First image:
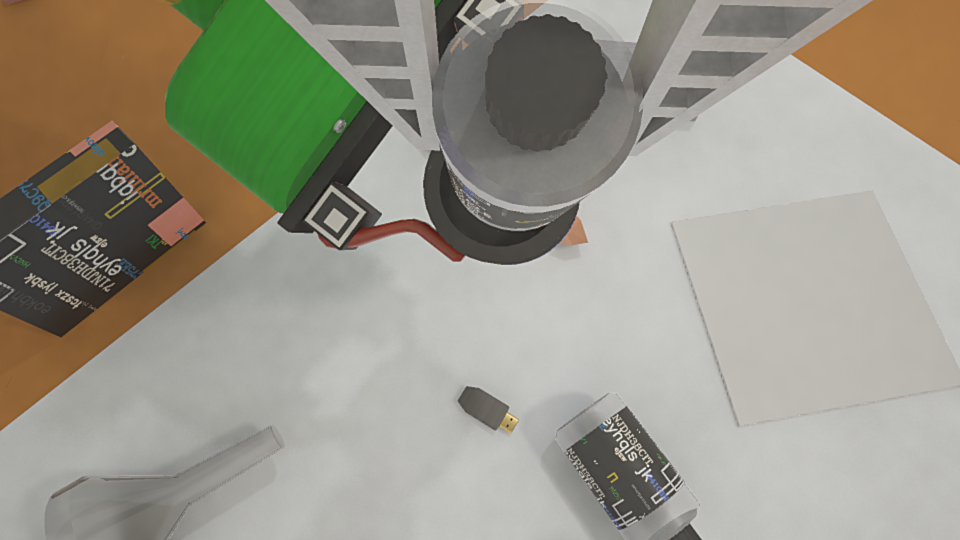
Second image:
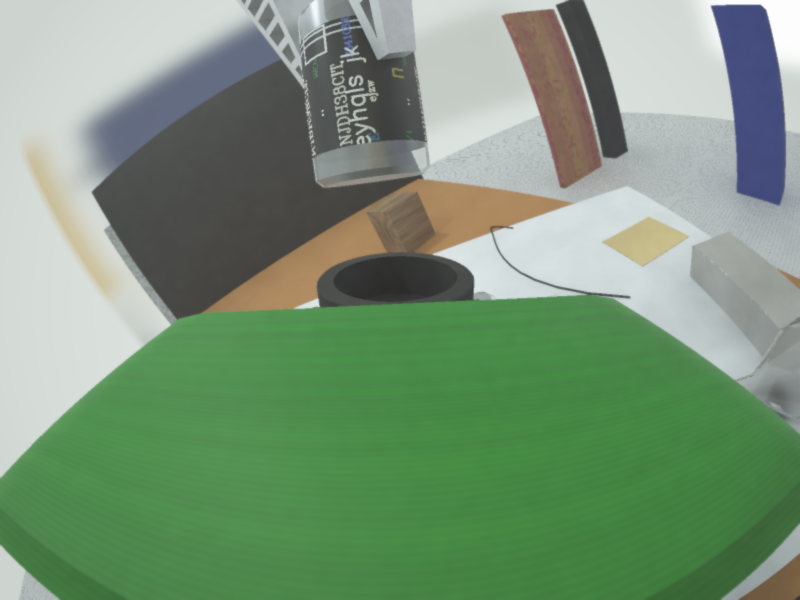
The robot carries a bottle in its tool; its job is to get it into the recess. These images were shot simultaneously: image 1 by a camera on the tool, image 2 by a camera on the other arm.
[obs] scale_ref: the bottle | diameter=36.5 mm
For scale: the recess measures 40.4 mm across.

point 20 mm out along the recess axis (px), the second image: (393, 214)
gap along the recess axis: 31 mm
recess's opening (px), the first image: (500, 184)
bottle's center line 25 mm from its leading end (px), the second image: (364, 105)
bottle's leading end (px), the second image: (374, 179)
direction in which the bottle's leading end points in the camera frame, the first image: [0.01, 0.02, 1.00]
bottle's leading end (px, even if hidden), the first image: (516, 163)
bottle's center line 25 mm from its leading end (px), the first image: (523, 144)
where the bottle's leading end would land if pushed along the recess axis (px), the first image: (525, 181)
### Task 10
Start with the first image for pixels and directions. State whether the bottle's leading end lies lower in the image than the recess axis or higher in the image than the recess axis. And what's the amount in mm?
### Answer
higher, 1 mm
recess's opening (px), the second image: (395, 275)
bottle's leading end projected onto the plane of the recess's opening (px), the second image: (378, 269)
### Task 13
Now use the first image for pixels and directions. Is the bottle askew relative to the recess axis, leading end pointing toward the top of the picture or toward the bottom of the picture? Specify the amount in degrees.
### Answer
0°
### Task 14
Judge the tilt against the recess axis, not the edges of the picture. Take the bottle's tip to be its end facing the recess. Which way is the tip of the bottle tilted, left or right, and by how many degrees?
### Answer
Left, 9 degrees
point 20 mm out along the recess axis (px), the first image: (492, 173)
